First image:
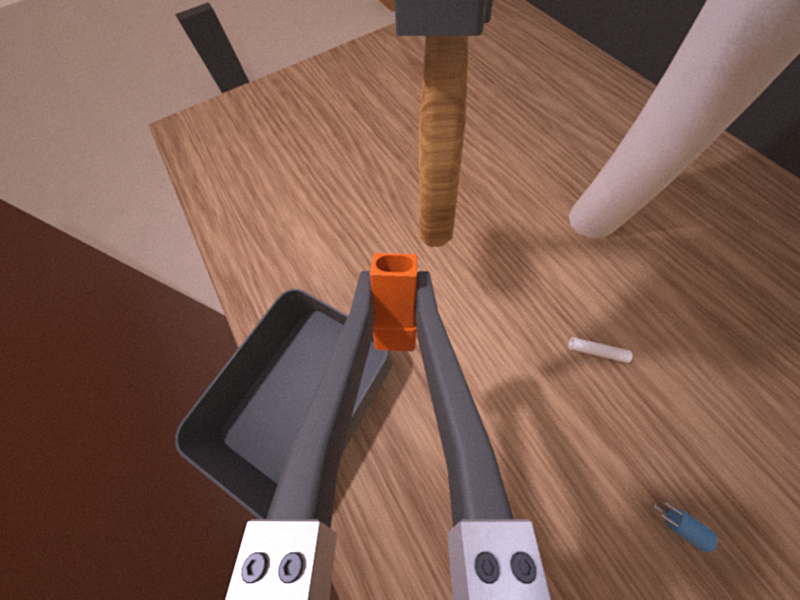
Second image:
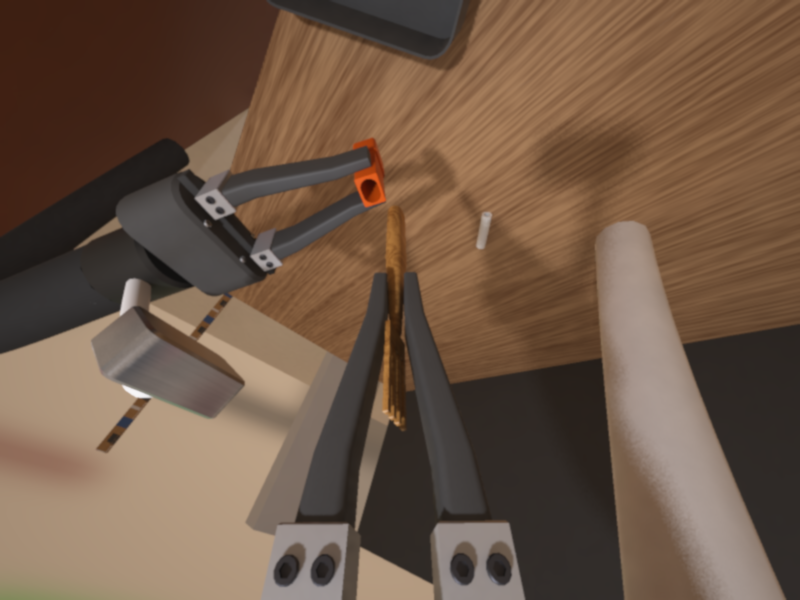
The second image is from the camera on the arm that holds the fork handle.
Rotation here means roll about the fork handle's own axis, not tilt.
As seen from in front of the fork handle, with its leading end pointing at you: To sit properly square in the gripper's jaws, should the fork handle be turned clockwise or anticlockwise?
anticlockwise

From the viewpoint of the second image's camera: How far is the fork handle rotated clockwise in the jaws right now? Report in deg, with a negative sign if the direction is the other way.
-19

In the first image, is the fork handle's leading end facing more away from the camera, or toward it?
away

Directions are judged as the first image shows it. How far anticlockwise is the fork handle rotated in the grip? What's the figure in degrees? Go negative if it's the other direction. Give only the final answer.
19
